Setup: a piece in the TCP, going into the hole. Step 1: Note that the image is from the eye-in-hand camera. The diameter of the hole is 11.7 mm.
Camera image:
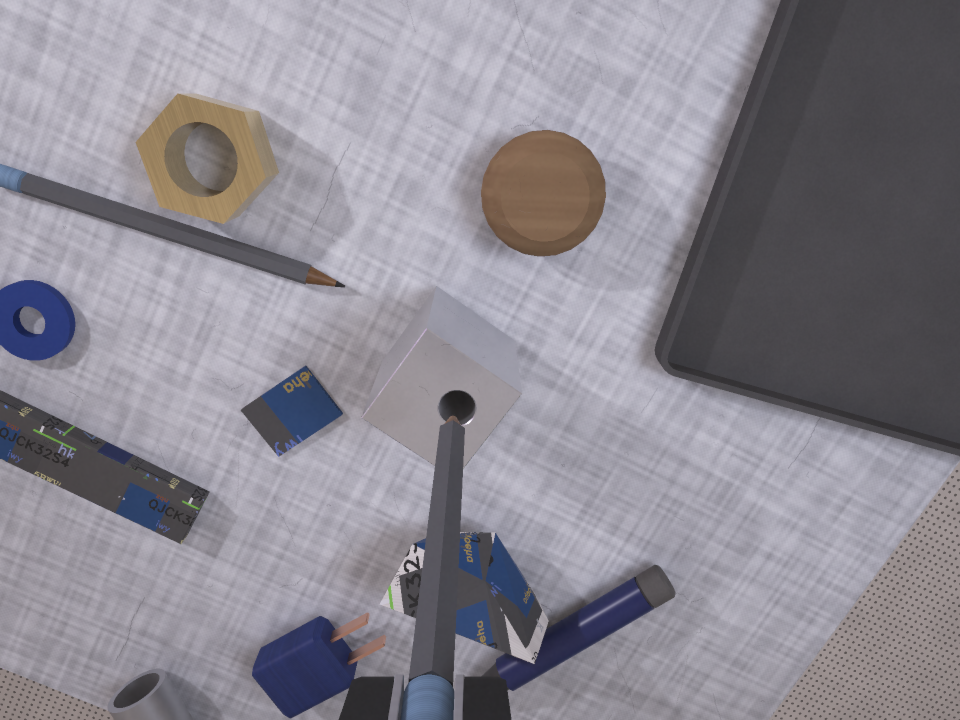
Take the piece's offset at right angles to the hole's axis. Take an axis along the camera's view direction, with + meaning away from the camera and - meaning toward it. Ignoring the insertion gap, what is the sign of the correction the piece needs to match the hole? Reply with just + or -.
+
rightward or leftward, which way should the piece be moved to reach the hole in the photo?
rightward
